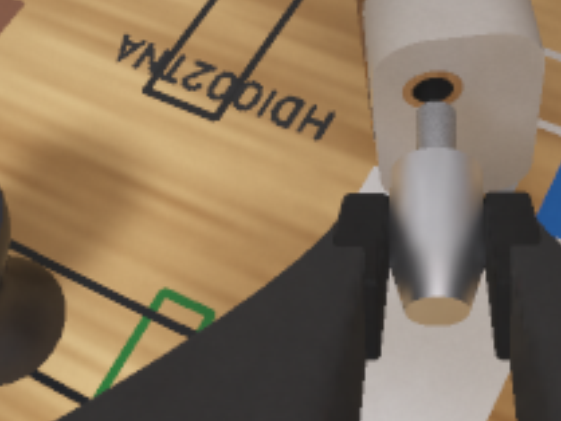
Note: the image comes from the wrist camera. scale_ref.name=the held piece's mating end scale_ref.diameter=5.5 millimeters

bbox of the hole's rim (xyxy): [411, 77, 453, 102]
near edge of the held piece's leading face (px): (434, 100)
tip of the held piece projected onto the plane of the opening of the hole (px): (430, 79)
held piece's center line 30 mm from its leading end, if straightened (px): (469, 305)
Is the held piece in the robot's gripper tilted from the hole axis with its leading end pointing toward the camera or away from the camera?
away
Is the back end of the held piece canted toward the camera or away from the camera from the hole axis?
toward
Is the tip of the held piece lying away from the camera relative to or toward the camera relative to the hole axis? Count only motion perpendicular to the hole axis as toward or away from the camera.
toward
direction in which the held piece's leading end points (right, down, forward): [0.00, -0.83, 0.56]
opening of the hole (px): (432, 90)
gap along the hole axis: 5 mm
